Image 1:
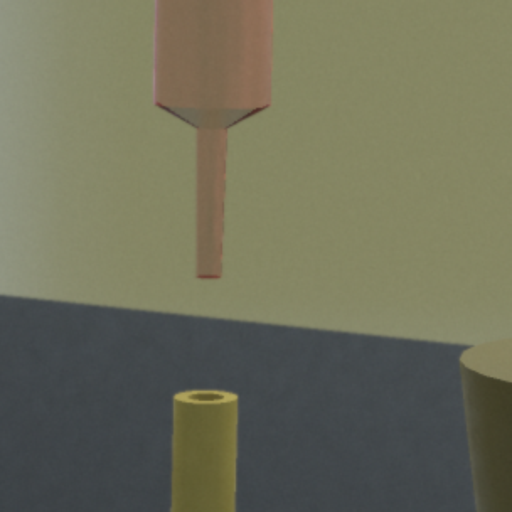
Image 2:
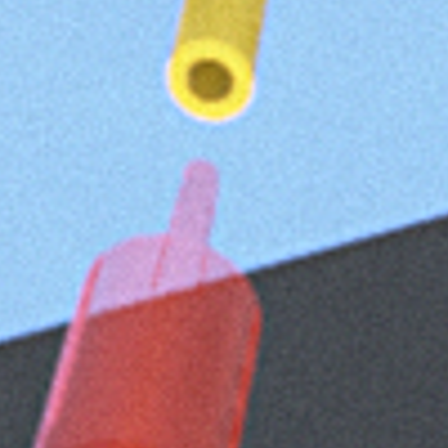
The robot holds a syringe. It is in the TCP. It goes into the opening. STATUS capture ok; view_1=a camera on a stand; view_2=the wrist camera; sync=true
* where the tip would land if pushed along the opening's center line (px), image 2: x=220, y=88
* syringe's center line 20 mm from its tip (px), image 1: x=211, y=120
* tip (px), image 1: x=208, y=277
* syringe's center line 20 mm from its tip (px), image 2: x=173, y=299
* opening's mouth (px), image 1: x=205, y=397
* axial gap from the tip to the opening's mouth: 0.0157 m
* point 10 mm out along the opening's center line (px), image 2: x=198, y=135
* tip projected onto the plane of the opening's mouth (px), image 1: x=205, y=398
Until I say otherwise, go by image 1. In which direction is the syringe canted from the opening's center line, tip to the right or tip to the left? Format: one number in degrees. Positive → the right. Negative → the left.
0
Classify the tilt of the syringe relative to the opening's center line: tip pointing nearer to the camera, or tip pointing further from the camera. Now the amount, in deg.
1 deg nearer
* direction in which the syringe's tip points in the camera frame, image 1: [-0.03, 1.00, 0.07]
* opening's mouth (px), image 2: x=210, y=81
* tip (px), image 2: x=202, y=175
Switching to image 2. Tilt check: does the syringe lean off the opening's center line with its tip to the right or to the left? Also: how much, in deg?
1 deg right
